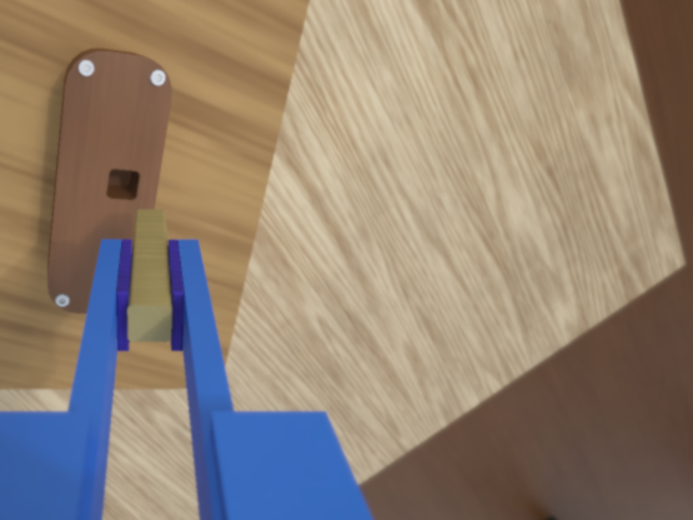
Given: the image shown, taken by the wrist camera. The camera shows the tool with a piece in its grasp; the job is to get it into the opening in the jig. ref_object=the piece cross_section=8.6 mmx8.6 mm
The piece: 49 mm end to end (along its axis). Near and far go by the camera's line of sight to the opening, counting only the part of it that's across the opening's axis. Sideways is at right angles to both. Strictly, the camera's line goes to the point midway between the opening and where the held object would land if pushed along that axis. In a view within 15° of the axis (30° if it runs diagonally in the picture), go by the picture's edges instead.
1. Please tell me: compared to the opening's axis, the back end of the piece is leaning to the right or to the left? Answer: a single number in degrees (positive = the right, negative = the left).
-10

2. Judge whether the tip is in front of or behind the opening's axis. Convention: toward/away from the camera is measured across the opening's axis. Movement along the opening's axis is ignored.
behind

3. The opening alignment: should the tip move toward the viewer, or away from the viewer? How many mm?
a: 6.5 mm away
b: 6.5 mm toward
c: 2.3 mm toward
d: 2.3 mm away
b

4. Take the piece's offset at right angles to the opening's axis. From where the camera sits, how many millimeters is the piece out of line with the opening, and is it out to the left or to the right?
2.7 mm, to the right

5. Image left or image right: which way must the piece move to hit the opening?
Image left

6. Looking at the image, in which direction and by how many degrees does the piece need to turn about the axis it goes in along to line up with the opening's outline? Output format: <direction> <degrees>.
clockwise 9

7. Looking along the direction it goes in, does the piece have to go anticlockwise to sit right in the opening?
No
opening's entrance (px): (123, 185)
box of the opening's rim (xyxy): [106, 169, 140, 200]
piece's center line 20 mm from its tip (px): (150, 255)
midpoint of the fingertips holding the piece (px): (149, 264)
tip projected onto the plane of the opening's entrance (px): (138, 198)
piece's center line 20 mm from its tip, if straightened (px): (164, 253)
